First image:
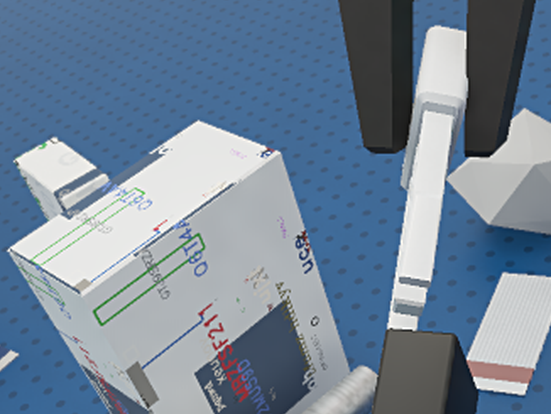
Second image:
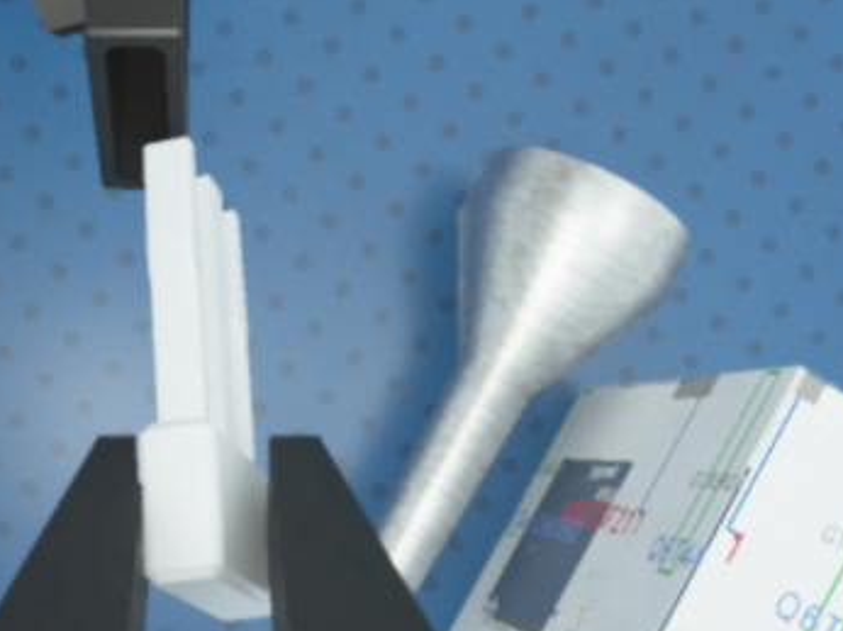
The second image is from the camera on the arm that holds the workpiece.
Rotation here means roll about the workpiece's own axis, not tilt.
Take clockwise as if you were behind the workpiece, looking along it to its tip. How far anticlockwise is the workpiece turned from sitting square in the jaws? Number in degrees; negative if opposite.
17
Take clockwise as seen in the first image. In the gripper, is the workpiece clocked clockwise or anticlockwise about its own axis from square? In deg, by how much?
Clockwise, 17 degrees
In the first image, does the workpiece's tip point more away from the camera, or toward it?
Toward
